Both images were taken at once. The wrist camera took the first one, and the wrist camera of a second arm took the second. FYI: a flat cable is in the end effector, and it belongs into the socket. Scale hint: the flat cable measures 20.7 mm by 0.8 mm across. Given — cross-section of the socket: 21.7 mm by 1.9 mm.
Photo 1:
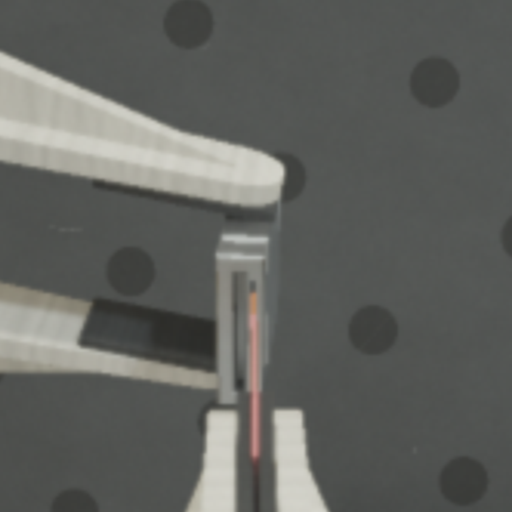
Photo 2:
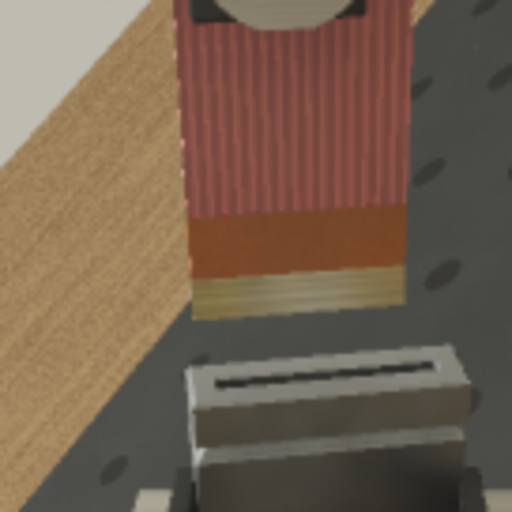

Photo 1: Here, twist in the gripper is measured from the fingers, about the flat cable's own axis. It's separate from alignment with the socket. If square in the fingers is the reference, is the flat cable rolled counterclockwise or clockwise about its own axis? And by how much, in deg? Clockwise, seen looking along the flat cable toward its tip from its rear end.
0 degrees
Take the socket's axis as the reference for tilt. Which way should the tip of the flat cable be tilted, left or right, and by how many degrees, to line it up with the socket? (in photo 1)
Right, 6 degrees
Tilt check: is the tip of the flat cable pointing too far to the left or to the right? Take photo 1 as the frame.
left
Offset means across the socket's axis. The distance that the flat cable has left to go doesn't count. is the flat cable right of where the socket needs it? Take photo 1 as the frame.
yes
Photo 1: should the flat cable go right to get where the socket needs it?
no
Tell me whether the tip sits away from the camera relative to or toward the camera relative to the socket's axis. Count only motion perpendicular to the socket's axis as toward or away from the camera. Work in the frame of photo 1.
toward
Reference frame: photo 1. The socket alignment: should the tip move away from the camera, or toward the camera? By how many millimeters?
2.8 mm away
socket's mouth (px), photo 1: (239, 335)
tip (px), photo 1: (254, 341)
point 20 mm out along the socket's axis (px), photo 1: (225, 405)
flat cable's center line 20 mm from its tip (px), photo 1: (255, 416)
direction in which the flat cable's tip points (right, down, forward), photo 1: [-0.01, -0.63, 0.77]
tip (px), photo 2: (299, 311)
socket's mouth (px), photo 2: (327, 372)
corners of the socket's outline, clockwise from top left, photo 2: (216, 377), (433, 358), (437, 368), (218, 387)
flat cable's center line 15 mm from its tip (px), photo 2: (296, 155)
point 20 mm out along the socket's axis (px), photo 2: (328, 177)
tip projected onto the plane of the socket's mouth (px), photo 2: (299, 360)
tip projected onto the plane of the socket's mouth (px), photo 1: (257, 323)
